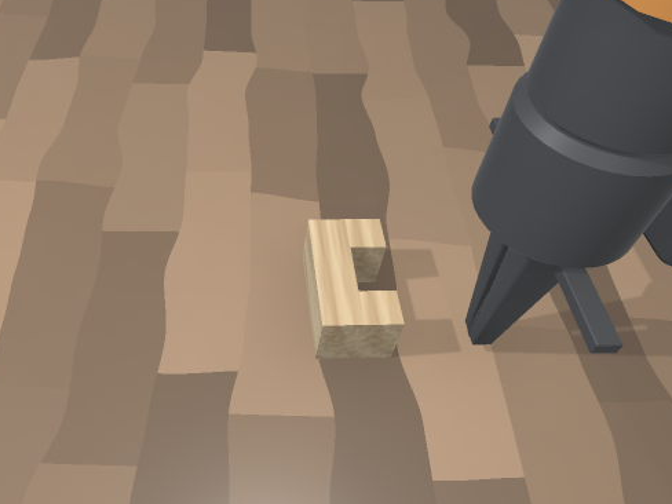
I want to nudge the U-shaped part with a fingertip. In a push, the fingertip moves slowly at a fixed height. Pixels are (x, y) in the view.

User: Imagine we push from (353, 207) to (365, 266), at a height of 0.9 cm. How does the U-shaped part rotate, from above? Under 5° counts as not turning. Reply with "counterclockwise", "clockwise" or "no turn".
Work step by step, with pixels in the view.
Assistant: In the view, it goes mostly down.
The center of mass is at (343, 286). Projected to the push's height, it's at (341, 294).
The push's line passes right of the center of mass.
Pushing down, right of the center of mass, turns it clockwise.
Answer: clockwise
